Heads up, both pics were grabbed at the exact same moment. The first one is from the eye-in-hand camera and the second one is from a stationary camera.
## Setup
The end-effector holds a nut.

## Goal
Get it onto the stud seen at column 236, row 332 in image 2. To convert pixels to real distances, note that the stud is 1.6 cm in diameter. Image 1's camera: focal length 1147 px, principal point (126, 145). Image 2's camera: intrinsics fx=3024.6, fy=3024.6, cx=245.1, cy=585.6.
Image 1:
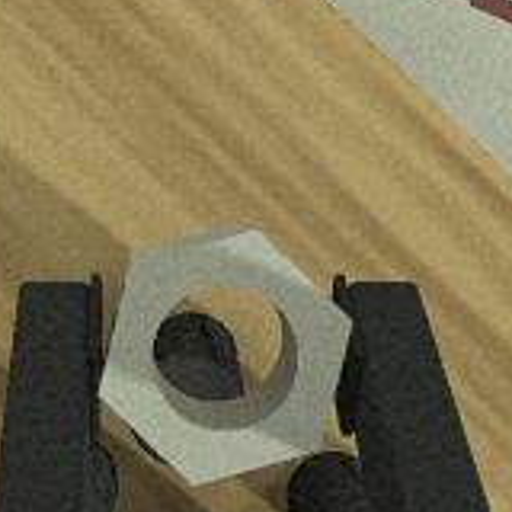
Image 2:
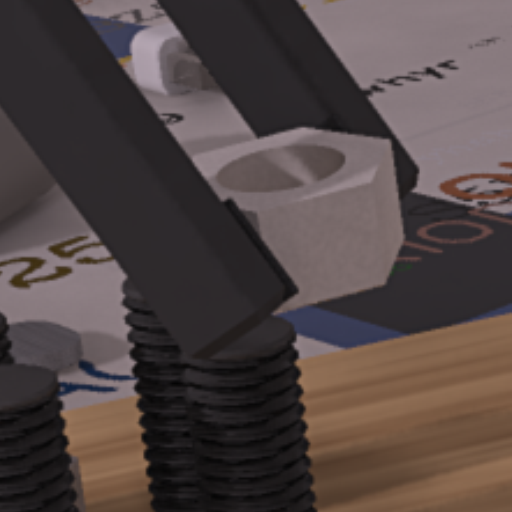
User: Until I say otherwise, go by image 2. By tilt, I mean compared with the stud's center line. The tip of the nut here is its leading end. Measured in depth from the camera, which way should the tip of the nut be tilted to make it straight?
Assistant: Toward the camera
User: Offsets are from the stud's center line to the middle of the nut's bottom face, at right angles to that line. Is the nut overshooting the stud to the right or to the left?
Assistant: right
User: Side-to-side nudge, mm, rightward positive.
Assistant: -8.7 mm
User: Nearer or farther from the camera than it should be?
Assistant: nearer
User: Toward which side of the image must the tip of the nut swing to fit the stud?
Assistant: Left
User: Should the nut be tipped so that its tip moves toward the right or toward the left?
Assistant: Its tip should move toward the left.
